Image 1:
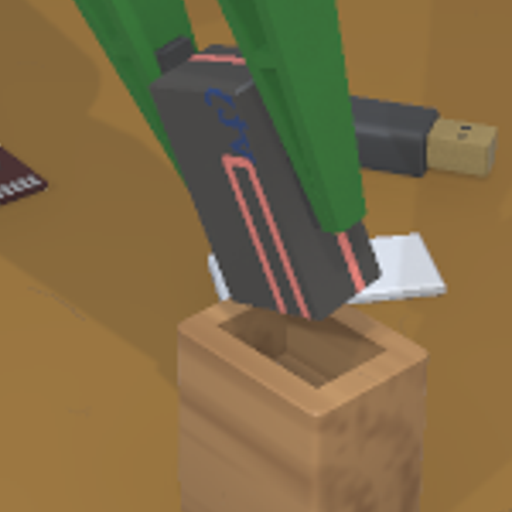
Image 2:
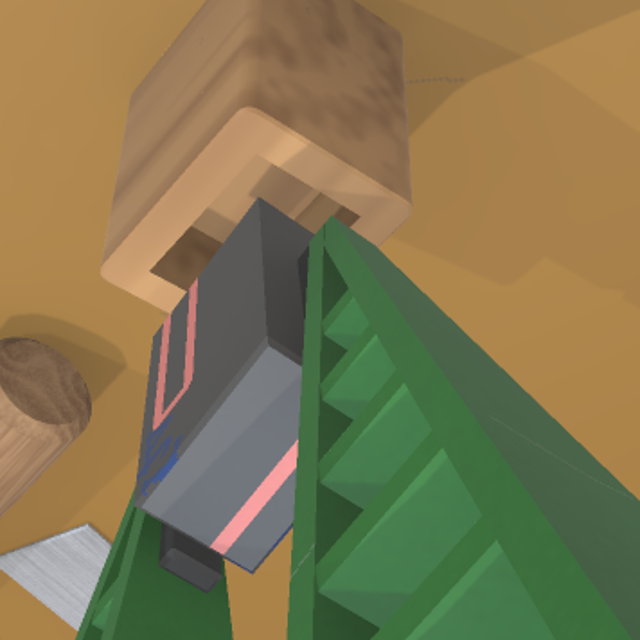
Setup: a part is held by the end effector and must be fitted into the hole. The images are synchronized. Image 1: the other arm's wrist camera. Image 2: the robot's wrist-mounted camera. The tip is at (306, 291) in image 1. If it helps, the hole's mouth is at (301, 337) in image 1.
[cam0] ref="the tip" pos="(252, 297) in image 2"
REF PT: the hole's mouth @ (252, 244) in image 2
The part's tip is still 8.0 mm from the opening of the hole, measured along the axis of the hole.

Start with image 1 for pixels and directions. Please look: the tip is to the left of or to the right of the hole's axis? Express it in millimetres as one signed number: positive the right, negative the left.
1
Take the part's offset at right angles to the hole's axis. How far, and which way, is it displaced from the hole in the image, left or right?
1 mm right
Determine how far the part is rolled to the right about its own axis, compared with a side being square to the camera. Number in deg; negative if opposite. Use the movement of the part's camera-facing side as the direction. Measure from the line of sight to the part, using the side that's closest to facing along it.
34
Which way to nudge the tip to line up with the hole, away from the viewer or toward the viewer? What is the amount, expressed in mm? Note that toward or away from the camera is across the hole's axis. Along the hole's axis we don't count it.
0 mm
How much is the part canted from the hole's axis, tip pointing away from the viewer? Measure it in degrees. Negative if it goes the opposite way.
-7
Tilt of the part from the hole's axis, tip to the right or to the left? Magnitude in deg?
right, 20°
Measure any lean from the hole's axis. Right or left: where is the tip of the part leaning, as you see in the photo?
right
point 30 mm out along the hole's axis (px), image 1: (304, 159)
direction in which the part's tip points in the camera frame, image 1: [0.34, 0.87, 0.36]
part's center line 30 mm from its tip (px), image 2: (258, 428)
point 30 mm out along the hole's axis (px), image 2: (240, 447)
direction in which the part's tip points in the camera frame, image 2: [-0.06, -0.43, 0.90]
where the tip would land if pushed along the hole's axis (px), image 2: (255, 248)
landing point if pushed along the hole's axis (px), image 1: (306, 337)
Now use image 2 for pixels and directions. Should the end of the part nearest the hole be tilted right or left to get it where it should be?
right
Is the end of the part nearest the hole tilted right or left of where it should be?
left
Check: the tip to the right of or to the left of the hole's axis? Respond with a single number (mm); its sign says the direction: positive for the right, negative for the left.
0
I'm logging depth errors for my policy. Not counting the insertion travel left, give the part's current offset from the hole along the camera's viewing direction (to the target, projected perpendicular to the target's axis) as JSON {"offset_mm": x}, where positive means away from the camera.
{"offset_mm": 1}
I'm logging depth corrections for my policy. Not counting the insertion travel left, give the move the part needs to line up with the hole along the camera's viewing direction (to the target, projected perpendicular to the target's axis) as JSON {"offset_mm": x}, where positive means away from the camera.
{"offset_mm": -1}
